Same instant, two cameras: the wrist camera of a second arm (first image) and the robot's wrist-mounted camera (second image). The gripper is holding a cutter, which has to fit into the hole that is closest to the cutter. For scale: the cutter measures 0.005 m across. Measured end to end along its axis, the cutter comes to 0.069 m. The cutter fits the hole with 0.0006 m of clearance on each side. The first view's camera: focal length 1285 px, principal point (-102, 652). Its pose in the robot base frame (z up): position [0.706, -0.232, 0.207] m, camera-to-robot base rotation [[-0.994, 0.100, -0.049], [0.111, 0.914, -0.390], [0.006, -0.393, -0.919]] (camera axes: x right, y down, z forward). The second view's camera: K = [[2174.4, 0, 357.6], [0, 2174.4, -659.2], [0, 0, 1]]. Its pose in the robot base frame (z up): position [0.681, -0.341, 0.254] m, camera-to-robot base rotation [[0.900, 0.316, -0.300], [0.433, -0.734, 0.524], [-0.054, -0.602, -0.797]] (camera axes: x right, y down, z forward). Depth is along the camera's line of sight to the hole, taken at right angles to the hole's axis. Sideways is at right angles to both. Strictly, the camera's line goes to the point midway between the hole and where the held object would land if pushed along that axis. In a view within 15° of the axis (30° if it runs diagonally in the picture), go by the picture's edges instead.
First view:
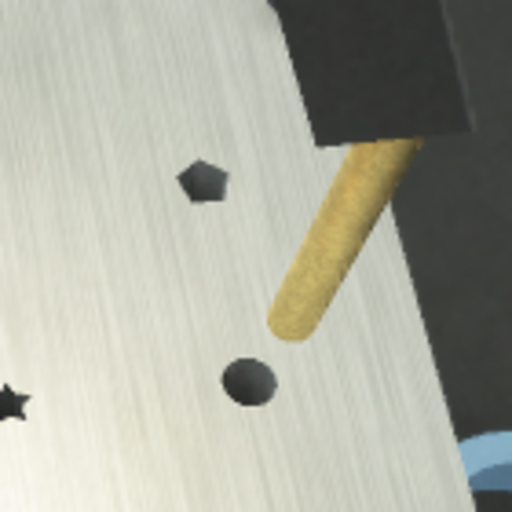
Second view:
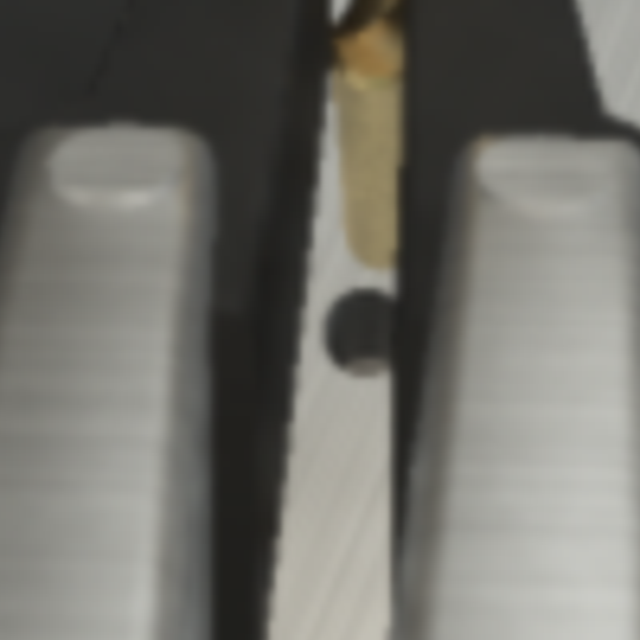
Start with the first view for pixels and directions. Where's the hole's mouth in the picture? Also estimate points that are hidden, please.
(249, 382)
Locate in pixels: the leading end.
(289, 323)
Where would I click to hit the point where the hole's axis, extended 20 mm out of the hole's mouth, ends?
(305, 274)
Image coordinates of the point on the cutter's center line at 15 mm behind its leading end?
(340, 228)
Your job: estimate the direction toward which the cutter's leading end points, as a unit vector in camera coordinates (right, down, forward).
[-0.01, 0.32, 0.95]
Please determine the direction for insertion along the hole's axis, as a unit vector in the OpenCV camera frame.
[-0.01, 0.32, 0.95]
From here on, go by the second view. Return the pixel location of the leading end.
(381, 234)
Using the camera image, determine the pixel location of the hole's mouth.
(365, 332)
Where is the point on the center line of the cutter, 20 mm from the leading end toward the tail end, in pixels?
(377, 119)
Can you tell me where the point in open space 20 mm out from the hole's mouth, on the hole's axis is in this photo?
(359, 236)
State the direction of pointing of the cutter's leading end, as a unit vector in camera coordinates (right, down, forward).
[0.02, 0.65, 0.76]
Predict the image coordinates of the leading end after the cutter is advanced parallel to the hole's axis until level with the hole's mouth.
(384, 305)
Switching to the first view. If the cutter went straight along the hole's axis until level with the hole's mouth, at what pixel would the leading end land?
(249, 400)
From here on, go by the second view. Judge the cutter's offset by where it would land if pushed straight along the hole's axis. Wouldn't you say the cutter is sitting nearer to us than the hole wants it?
No
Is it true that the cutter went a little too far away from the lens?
Yes
